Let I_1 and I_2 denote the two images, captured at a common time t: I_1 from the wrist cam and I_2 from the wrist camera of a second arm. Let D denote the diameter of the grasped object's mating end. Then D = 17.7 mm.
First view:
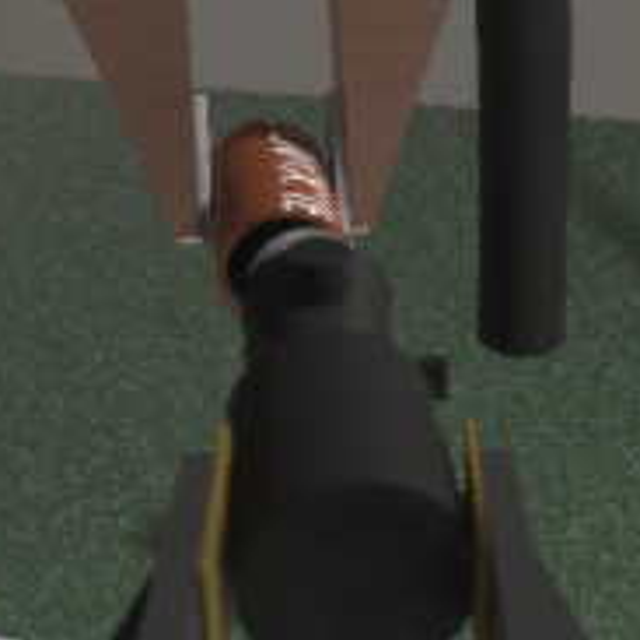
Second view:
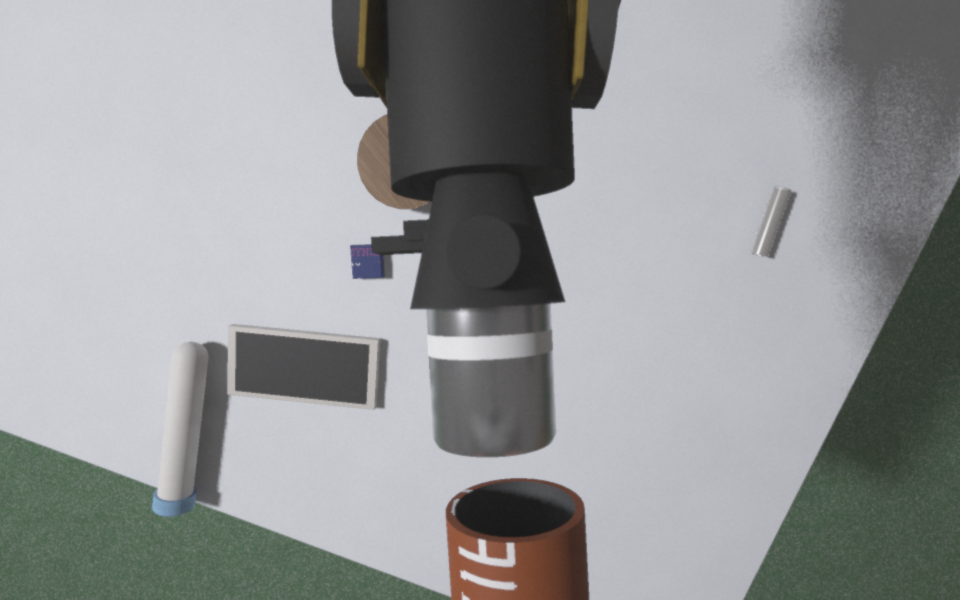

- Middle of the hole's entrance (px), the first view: x=284, y=272
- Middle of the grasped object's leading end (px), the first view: x=306, y=281
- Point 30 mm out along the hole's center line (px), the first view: x=302, y=369
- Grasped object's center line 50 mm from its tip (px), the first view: x=342, y=490
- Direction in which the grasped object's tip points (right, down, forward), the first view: [-0.11, -0.38, 0.92]
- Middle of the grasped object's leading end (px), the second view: x=494, y=438
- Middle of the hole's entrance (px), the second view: x=514, y=506
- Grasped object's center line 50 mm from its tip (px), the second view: x=478, y=87
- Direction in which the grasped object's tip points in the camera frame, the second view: [0.05, 1.00, 0.02]
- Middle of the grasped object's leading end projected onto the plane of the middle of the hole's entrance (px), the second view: x=499, y=520
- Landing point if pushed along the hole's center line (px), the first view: x=298, y=246
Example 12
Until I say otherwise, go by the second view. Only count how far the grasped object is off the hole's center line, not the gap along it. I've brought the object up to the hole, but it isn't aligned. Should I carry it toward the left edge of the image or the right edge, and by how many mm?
The right edge, 2.3 mm
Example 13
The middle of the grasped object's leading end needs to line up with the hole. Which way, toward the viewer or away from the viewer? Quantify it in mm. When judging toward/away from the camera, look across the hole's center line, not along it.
Away, 4.3 mm
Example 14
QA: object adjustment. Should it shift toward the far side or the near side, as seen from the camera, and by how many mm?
Far side, 4.3 mm
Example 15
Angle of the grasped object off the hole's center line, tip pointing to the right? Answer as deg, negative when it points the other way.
-1
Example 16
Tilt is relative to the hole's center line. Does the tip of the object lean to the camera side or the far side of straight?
It leans to the camera side, by 2°.
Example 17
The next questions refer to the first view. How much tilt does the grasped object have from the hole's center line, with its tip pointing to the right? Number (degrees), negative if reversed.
1
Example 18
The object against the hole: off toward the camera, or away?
toward the camera
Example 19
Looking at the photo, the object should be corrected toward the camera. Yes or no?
No
